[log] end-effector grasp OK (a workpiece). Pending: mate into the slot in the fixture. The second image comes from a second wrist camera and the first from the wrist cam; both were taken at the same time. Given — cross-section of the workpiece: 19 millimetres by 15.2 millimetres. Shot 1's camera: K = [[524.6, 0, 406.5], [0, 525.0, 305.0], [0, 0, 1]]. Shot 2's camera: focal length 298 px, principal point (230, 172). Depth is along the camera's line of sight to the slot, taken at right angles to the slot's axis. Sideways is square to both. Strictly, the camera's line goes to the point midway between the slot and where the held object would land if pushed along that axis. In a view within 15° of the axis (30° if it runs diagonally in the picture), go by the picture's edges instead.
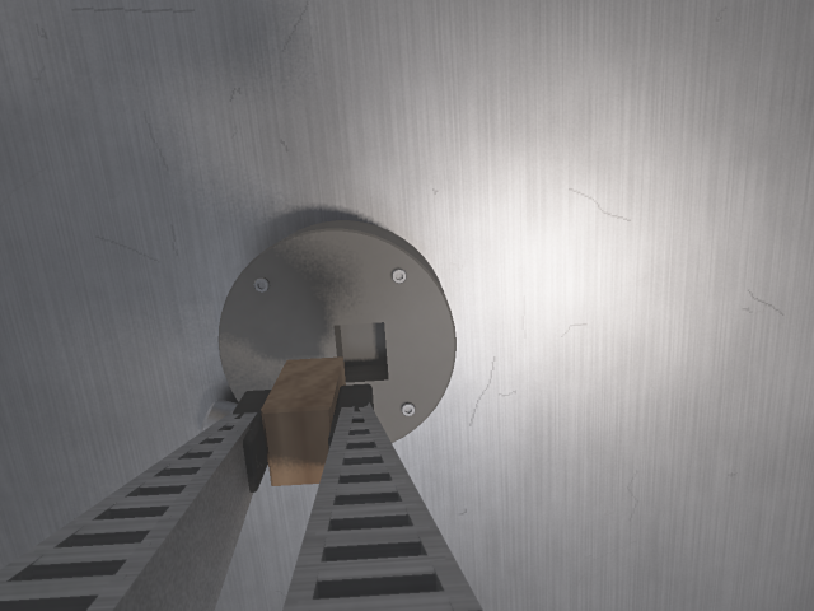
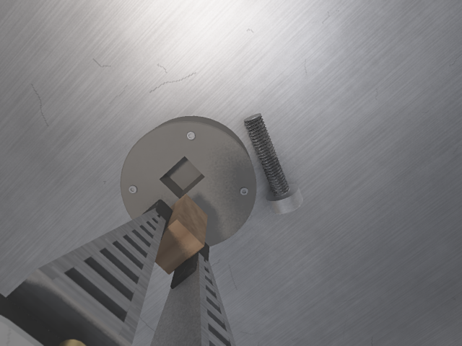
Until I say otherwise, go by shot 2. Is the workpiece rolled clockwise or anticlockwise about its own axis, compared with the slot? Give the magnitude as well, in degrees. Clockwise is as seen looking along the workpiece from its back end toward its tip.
1 deg clockwise
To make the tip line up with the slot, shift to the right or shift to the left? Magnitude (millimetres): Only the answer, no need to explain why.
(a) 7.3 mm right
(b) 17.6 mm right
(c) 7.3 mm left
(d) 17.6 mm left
c
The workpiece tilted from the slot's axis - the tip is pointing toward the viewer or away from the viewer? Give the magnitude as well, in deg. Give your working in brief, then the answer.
If it were straight, the workpiece would be seen about 26° from end-on
It's seen about 25° from end-on
Its back end leans 26 - 25 = 1° toward the viewer, so its tip points away from the viewer
Answer: 1 deg away
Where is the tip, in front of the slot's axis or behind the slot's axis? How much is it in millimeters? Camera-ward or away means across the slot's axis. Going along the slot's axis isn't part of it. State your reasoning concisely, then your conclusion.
Shot 2: tip at (182, 216), slot at (182, 178)
Shot 1: tip at (318, 389), slot at (361, 353)
Let g be the gap along the axis, d the offset away from shot 2's camera, and s the offset to the right in shot 2
s ≈ 7.3 mm
In shot 2 it looks 16.9 mm out along the axis: 0.33 g + 0.94 d - 0.06 s = 16.9
In shot 1 it looks 12.1 mm out along the axis: 0.34 g - 0.7 d + 0.63 s = 12.1
Solving: g = 34.8 mm, d = 6.2 mm
Answer: 6.2 mm behind
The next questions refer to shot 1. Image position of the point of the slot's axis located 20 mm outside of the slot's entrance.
(357, 375)
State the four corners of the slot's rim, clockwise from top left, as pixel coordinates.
(333, 325), (384, 322), (388, 379), (339, 383)
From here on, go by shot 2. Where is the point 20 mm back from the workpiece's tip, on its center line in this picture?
(176, 235)
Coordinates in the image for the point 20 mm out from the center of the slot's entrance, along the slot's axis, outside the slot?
(176, 189)
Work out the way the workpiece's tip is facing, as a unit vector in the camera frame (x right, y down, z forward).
[-0.03, -0.27, 0.96]
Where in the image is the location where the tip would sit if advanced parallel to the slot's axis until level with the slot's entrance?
(190, 191)
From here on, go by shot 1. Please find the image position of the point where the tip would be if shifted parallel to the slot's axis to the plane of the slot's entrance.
(333, 348)
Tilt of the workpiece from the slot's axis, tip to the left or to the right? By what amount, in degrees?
1 deg left
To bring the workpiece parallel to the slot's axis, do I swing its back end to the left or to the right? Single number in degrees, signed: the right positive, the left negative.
-1
